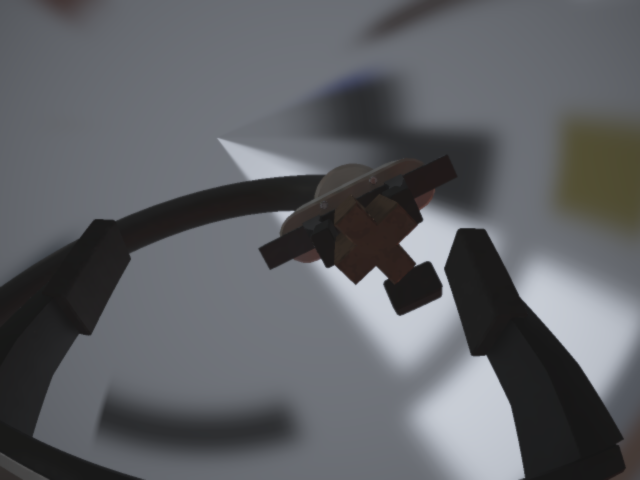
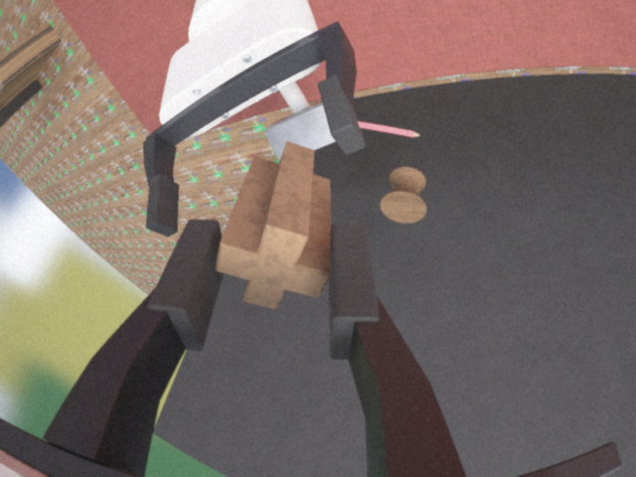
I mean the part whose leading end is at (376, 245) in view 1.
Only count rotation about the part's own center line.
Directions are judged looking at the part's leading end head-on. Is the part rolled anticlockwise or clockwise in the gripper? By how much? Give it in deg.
19 degrees anticlockwise
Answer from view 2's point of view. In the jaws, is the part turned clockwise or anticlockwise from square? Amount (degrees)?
19 degrees clockwise
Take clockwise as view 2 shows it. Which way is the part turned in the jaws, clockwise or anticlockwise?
clockwise
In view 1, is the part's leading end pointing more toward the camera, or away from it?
toward
